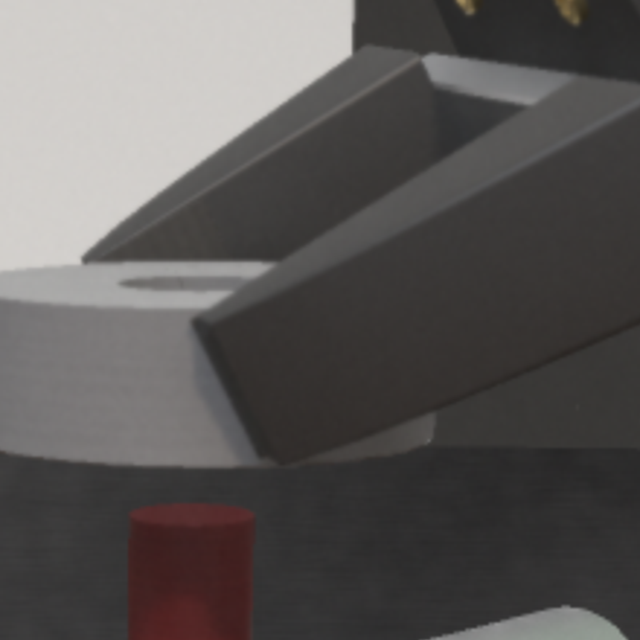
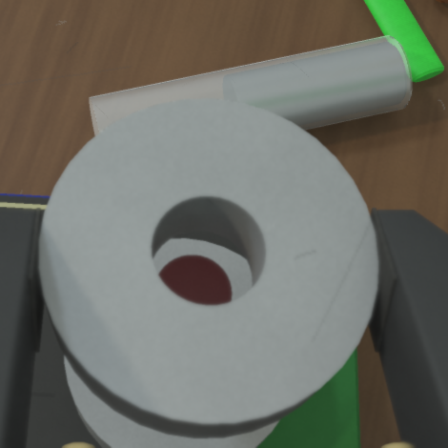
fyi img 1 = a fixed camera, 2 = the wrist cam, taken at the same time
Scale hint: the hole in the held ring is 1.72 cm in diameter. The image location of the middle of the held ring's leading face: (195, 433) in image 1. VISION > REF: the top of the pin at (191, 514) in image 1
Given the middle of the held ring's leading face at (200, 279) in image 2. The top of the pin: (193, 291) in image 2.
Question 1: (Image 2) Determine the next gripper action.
It's lined up and straight, so slide it straight on.
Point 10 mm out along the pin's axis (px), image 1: (193, 422)
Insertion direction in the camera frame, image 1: [0.01, 0.95, 0.31]
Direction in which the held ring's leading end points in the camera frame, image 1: [0.01, 0.96, 0.29]
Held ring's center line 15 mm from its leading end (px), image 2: (208, 251)
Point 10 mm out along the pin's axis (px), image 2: (196, 274)
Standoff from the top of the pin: 9 mm
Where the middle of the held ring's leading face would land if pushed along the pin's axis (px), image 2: (197, 294)
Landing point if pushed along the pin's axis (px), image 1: (194, 513)
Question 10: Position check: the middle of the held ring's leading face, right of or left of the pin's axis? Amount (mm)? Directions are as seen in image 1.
0 mm
